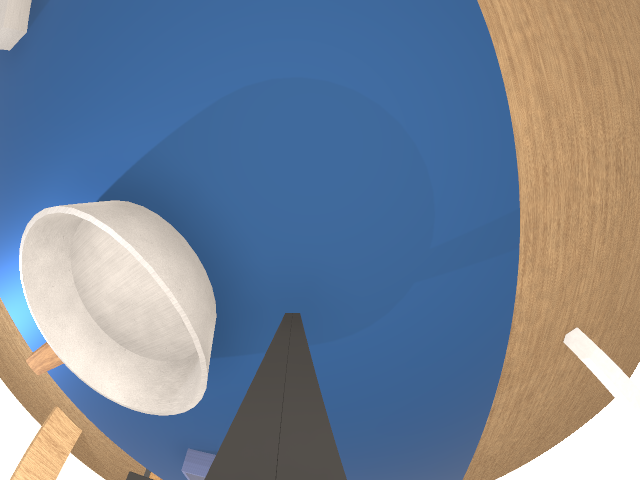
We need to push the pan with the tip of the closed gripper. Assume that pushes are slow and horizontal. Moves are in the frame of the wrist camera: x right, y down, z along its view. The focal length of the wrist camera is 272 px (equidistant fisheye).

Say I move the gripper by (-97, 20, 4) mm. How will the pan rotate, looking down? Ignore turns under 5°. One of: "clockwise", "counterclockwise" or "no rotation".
clockwise
